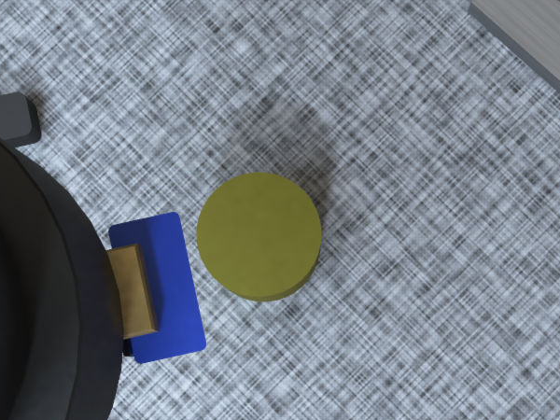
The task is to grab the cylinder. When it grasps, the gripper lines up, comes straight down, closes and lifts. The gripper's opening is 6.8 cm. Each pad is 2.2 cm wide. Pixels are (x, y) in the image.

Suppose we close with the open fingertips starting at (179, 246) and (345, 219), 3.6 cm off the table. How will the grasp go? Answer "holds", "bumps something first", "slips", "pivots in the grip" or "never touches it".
holds
